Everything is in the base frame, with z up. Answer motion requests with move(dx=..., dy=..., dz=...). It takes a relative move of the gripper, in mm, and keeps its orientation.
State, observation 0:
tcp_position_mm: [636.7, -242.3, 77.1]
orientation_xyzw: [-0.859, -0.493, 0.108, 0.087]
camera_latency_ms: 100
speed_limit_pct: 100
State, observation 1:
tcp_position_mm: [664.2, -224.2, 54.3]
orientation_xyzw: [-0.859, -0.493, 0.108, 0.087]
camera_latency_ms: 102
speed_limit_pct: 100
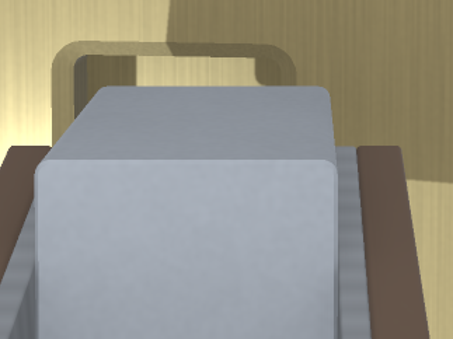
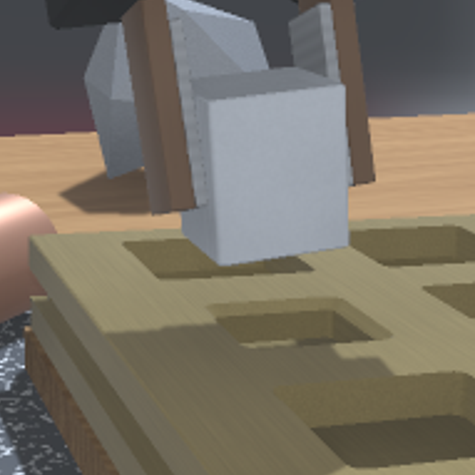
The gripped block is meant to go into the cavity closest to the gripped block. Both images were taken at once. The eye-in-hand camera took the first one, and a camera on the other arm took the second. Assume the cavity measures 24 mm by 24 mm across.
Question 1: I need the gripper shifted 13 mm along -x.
move(dx=-13.0, dy=0.0, dz=0.0)
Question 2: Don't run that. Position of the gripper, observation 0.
[636.7, -242.3, 77.1]
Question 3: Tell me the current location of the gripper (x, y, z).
[664.2, -224.2, 54.3]
